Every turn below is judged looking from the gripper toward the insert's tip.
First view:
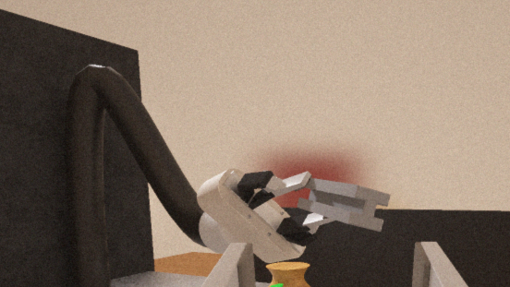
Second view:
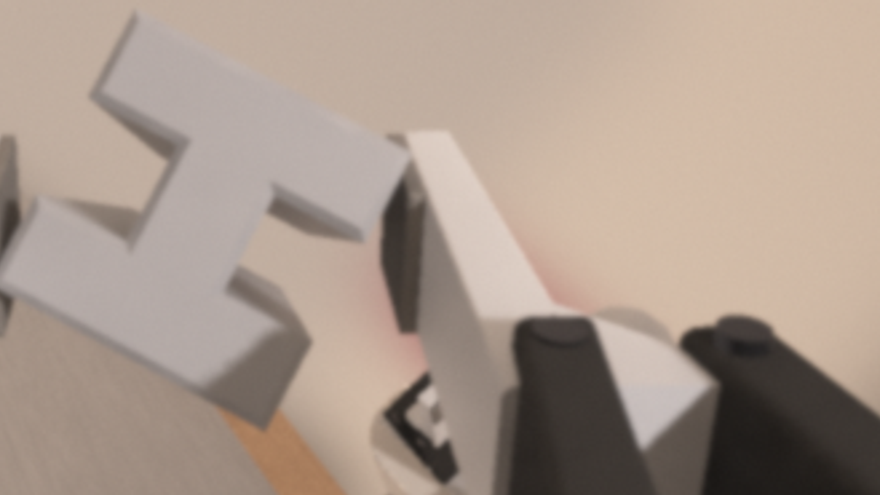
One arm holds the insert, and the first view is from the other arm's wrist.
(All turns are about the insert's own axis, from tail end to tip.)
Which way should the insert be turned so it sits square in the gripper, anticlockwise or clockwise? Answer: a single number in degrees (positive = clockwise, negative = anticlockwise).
-28

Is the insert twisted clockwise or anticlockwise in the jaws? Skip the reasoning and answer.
clockwise
